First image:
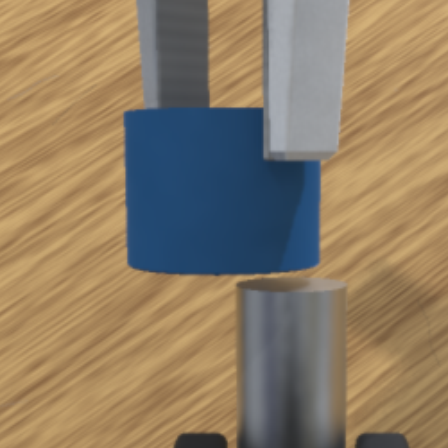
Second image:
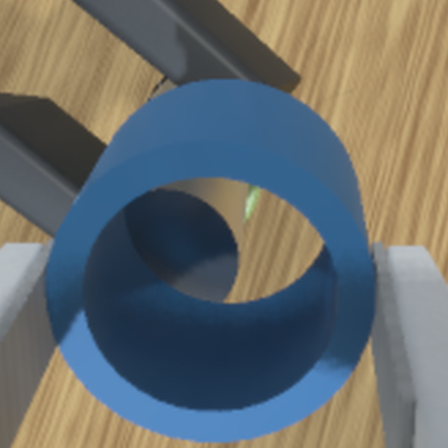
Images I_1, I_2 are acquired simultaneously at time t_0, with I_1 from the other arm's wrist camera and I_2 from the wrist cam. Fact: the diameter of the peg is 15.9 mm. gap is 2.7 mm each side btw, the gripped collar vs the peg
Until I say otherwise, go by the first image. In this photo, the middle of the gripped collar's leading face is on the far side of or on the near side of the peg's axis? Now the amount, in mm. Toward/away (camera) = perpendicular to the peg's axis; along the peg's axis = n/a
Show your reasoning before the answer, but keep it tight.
The first image: leading end at (224, 263), peg at (291, 284)
The second image: leading end at (227, 208), peg at (164, 258)
Let g be the gap along the axis, d the offset away from the first image's camera, and s the offset to the right in the first image
s ≈ -9.6 mm
In the first image it looks 2.9 mm out along the axis: 0.99 g + 0.14 d + 0.01 s = 2.9
In the second image it looks 4.6 mm across the axis (right is positive): 0.96 d - 0.29 s = 4.6
Solving: g = 2.8 mm, d = 1.9 mm
=> far side, 1.9 mm
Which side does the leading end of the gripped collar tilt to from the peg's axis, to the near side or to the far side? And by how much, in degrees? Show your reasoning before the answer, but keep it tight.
If it were straight, the gripped collar would be seen about 84° from end-on
It's seen about 84° from end-on
Its tail end leans 84 - 84 = 0°
=> 0 degrees
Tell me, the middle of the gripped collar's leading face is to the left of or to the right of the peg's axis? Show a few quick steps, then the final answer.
Leading end at (224, 263), peg at (291, 284)
Gap along the axis ≈ 2.8 mm
Pushed straight on, it lands at (224, 282)
Its miss has a component of 66.8 px left
Scale that way ≈ 6.98 px/mm
Offset = 66.8 / 6.98 = 9.6 mm
=> left
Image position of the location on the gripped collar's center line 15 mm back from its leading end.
(223, 158)
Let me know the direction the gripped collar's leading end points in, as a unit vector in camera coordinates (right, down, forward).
[0.00, 0.99, 0.12]
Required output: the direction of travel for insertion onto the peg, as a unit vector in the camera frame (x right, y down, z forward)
[0.00, 0.99, 0.12]
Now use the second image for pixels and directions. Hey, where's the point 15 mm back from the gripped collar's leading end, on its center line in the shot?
(216, 267)
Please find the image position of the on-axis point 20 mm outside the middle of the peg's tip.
(137, 348)
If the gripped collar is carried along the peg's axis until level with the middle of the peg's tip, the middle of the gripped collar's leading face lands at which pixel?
(228, 199)
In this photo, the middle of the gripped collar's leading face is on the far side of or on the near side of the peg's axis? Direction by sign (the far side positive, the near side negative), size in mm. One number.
-8.3
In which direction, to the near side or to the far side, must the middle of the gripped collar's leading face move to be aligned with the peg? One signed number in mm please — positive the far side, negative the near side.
8.3
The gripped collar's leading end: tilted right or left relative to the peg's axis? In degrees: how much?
0 degrees
